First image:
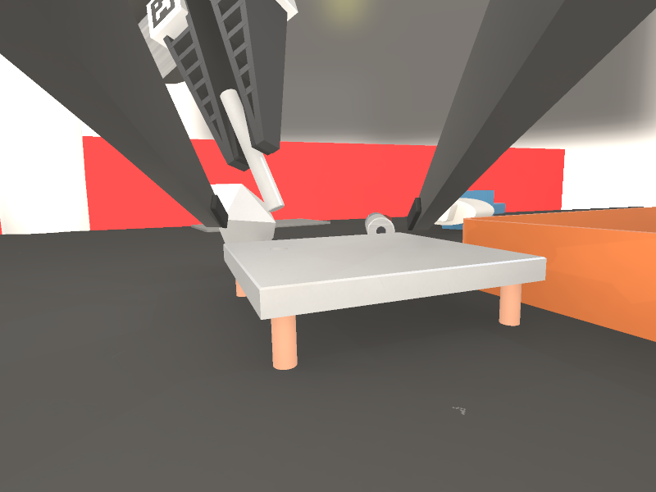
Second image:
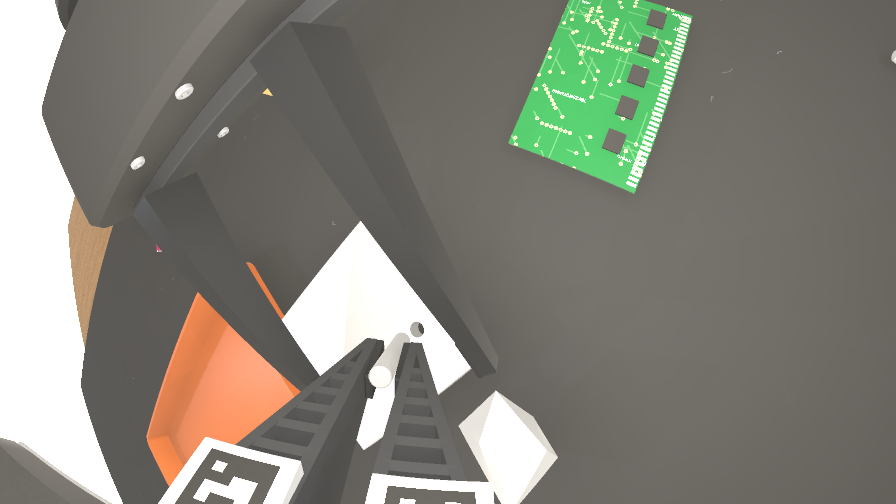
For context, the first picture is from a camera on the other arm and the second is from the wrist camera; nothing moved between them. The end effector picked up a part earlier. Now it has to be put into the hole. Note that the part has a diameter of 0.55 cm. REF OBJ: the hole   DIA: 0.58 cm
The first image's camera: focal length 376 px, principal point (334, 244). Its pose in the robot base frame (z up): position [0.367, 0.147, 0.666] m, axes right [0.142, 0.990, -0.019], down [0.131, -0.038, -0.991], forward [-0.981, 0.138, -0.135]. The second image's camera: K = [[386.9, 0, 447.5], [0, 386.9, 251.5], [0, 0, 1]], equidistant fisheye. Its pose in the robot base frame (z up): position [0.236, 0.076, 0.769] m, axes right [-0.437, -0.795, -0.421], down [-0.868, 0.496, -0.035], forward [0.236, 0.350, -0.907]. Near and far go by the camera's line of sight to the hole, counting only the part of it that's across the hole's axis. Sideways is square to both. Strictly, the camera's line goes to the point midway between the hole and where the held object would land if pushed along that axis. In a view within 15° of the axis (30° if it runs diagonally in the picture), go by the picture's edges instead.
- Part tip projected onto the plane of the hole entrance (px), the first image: (278, 247)
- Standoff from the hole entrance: 12.3 mm
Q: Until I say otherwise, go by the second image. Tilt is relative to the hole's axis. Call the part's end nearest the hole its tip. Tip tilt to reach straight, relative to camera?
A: 23° toward the camera.
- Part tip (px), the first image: (276, 208)
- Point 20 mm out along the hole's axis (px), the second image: (385, 338)
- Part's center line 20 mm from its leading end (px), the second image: (392, 355)
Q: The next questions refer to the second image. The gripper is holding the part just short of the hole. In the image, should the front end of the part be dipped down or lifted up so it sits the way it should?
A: down
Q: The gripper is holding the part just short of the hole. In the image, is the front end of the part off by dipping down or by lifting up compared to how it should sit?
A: up
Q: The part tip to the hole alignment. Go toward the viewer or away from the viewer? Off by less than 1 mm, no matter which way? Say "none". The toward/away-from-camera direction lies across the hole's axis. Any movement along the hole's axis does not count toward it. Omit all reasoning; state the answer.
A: none
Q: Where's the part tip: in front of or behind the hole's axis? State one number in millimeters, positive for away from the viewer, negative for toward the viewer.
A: -0.5
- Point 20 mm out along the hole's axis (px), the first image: (276, 183)
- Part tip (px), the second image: (401, 340)
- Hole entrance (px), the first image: (278, 248)
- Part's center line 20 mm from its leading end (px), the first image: (252, 151)
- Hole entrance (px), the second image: (417, 329)
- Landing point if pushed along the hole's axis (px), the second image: (419, 334)
